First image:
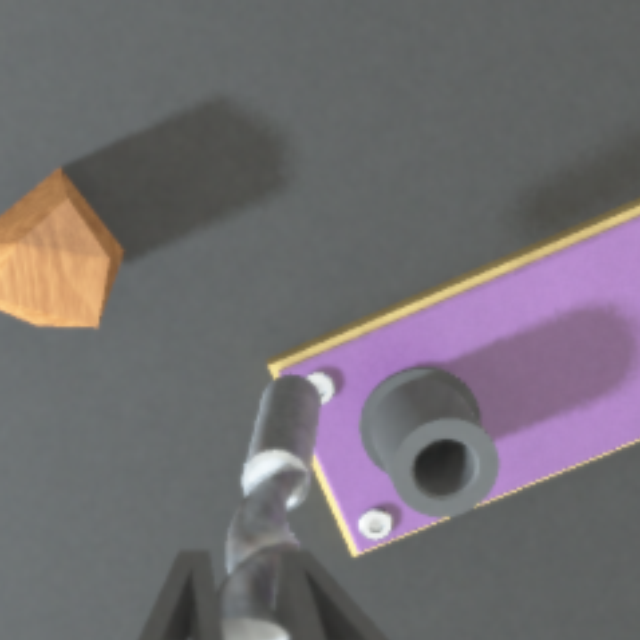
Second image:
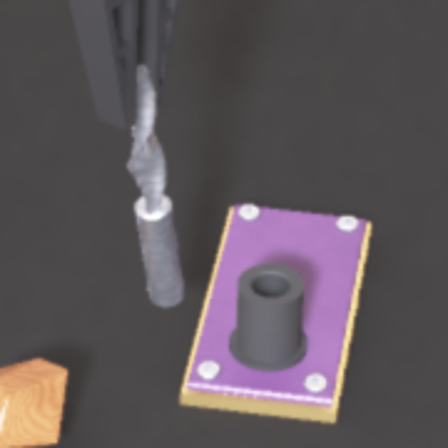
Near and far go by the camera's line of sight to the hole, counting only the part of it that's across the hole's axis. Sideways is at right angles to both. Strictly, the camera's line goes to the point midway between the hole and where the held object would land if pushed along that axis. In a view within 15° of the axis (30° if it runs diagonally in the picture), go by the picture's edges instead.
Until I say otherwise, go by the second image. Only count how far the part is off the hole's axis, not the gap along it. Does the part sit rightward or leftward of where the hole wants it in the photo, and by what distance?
Leftward, 29 mm
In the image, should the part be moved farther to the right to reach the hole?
Yes
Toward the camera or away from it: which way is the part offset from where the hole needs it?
Toward
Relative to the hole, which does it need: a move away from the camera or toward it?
away
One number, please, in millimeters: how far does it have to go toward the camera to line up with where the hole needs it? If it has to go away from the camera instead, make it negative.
-15 mm
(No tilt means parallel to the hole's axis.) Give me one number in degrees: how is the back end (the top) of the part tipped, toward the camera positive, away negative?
+9°
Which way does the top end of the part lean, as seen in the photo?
Left
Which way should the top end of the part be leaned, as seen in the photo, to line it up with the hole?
Right
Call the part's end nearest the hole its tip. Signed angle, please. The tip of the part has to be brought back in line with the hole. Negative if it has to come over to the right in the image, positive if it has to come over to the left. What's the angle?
6°
